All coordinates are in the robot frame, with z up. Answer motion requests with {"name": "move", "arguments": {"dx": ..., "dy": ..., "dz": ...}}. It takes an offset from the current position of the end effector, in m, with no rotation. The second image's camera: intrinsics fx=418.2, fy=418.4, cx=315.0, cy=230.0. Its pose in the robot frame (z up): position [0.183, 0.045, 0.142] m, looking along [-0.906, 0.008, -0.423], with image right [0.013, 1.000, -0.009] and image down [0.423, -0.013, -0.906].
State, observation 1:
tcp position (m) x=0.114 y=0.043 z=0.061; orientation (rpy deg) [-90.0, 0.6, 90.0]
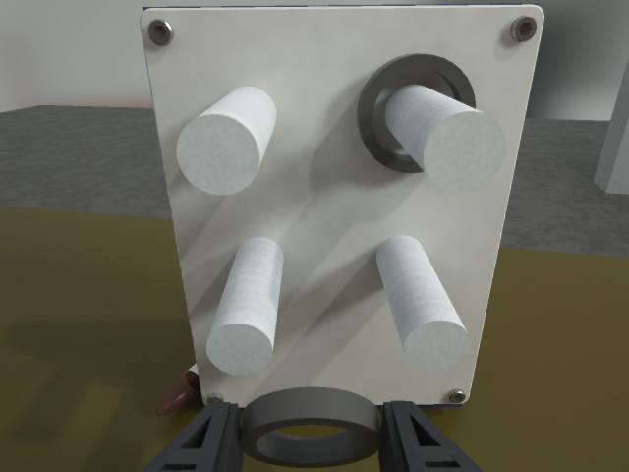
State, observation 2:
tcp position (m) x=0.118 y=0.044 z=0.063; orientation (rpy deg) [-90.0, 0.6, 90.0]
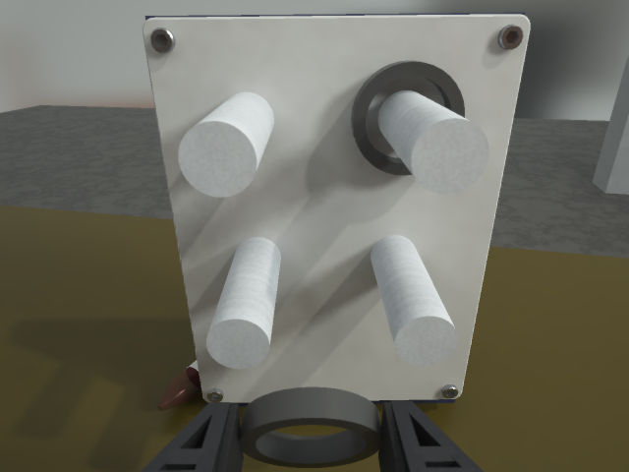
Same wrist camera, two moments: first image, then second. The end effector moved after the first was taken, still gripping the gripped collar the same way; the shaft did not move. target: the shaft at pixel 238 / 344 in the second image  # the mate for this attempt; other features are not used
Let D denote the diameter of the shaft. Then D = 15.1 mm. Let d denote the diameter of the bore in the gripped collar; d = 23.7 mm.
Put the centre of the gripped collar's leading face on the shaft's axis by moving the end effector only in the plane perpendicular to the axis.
{"name": "move", "arguments": {"dx": 0.000, "dy": -0.017, "dz": 0.011}}

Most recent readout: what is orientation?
[-90.0, 0.6, 90.0]

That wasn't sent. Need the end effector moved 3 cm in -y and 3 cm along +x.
{"name": "move", "arguments": {"dx": 0.030, "dy": -0.030, "dz": 0.000}}
